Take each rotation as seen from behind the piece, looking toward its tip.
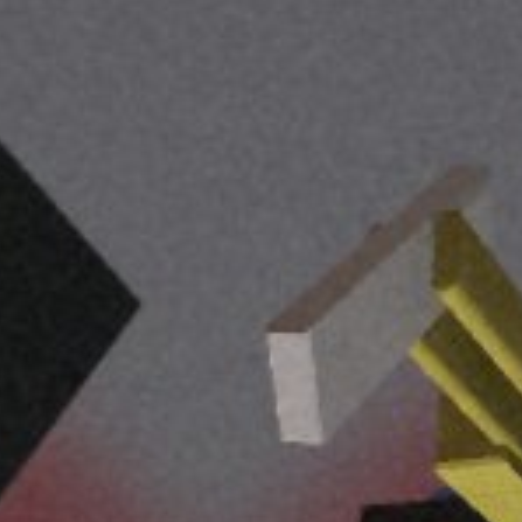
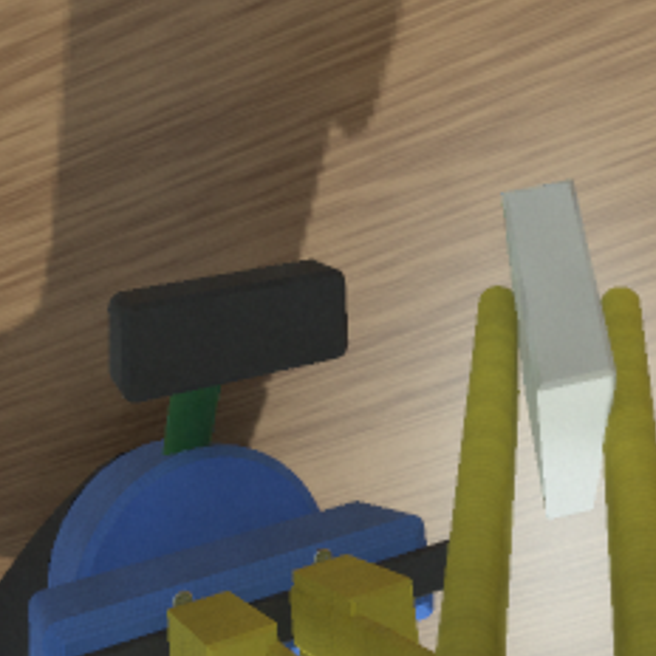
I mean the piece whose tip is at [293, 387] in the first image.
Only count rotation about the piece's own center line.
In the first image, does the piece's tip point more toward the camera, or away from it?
toward

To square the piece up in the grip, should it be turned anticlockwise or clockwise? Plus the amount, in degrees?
12° clockwise
